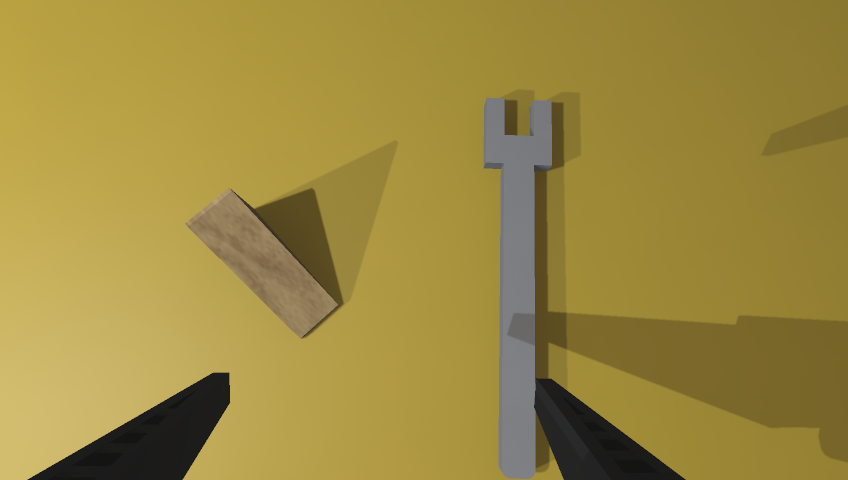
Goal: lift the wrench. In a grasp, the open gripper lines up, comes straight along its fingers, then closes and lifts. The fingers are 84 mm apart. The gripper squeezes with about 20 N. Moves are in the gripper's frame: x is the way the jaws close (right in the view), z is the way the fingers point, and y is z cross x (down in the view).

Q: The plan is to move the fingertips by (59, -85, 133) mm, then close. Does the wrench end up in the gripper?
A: No.
